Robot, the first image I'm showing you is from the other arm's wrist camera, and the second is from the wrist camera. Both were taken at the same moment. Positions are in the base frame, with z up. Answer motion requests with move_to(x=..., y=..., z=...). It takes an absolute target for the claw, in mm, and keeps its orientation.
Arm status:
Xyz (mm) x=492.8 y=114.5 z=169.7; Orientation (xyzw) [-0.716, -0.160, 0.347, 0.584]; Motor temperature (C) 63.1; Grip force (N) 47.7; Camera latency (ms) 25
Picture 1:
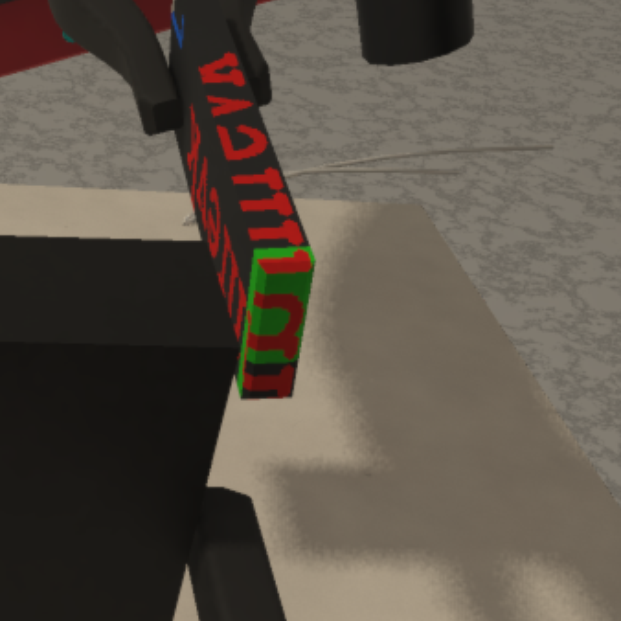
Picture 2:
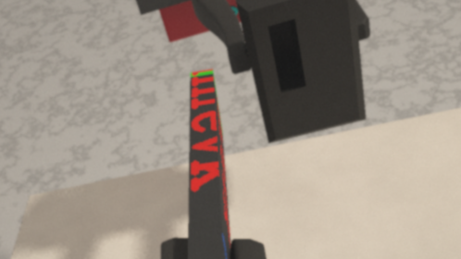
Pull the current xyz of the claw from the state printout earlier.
x=492.8 y=114.5 z=169.7
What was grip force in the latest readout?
47.7 N
